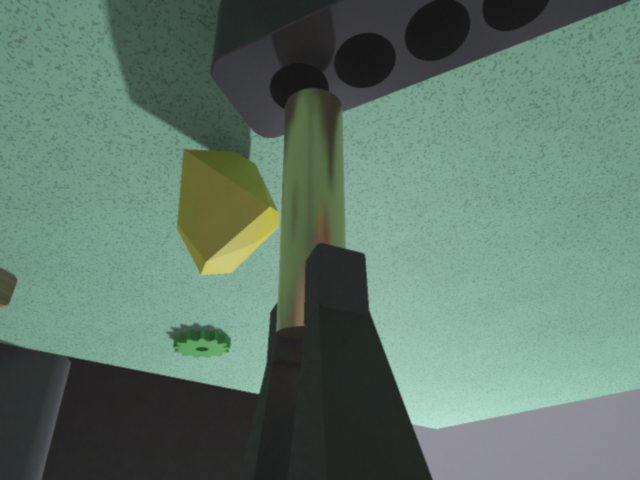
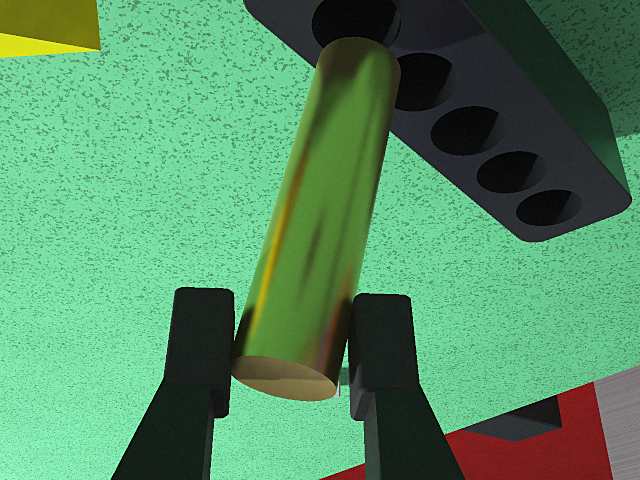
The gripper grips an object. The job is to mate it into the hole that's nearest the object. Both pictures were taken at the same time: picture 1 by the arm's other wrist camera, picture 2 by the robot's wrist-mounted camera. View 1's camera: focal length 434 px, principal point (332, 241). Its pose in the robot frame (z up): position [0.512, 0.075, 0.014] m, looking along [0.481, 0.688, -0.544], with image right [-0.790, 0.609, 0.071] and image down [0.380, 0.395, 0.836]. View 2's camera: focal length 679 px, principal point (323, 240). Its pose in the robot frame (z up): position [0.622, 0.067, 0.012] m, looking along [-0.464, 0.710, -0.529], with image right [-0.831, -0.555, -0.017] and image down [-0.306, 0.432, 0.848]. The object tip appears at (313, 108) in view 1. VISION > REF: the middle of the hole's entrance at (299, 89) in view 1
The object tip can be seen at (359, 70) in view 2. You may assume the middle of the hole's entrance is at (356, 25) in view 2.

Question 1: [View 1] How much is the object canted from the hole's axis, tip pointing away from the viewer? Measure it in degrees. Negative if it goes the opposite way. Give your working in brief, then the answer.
Tip at (313, 108)
30 mm back along its center line: (313, 198)
If it were straight, that would be at (319, 186)
The difference has a component of 12.9 px away from the viewer
At about 2.43 px/mm, that's 12.9 / 2.43 = 5.3 mm
Its back end leans asin(5.3 / 30) = 10° that way, so its tip points toward the viewer
=> -10
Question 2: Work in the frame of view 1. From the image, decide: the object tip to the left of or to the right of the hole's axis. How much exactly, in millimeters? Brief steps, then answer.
Tip at (313, 108), hole at (299, 89)
Gap along the axis ≈ 8.4 mm
Pushed straight in, it lands at (312, 90)
Its miss has a component of 13.1 px to the right
Scale that way ≈ 3.27 px/mm
Offset = 13.1 / 3.27 = 4.0 mm
=> 4.0 mm right
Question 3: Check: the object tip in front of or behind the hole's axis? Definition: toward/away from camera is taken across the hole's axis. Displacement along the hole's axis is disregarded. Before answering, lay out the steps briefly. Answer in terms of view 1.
View 1: tip at (313, 108), hole at (299, 89)
View 2: tip at (359, 70), hole at (356, 25)
Let g be the gap along the axis, d the offset away from view 1's camera, and s the offset to the right in view 1
s ≈ 4.0 mm
In view 1 it looks 5.5 mm out along the axis: 0.61 g + 0.79 d - 0.02 s = 5.5
In view 2 it looks 0.5 mm across the axis (right is positive): -0.96 d + 0.27 s = 0.5
Solving: g = 8.4 mm, d = 0.6 mm
=> behind
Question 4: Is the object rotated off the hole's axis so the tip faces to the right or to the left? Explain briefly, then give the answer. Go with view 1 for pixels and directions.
Tip at (313, 108)
30 mm back along its center line: (313, 198)
If it were straight, that would be at (319, 186)
The difference has a component of 6.7 px to the left
At about 3.79 px/mm, that's 6.7 / 3.79 = 1.8 mm
Its back end leans asin(1.8 / 30) = 3° that way, so its tip points to the right
=> right
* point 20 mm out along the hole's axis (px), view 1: (301, 135)
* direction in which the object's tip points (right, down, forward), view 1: [-0.01, -0.92, 0.39]
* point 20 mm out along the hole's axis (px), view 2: (357, 98)
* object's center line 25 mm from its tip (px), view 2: (334, 166)
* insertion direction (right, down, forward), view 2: [0.02, -0.85, 0.53]
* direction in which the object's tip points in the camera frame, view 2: [0.20, -0.83, 0.52]
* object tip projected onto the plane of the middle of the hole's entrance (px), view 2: (358, 41)
